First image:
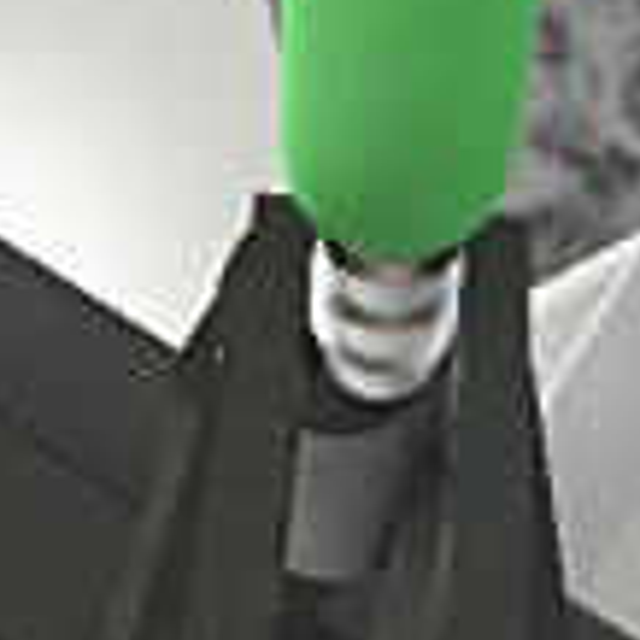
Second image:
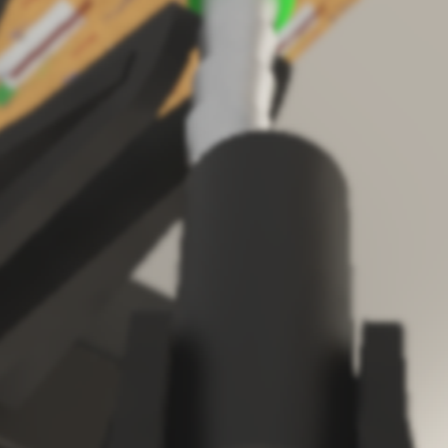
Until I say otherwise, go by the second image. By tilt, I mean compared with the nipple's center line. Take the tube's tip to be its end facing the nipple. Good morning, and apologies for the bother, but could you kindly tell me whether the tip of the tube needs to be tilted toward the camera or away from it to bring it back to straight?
Toward

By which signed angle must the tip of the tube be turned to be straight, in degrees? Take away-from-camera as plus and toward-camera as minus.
-2°

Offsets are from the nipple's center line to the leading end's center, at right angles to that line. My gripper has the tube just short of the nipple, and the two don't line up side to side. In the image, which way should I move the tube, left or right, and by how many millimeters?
Left, 3.2 mm

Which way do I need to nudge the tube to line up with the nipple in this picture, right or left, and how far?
Left, 3.2 mm

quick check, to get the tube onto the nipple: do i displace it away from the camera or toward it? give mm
away from the camera, 1.8 mm

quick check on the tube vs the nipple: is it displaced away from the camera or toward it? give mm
toward the camera, 1.8 mm
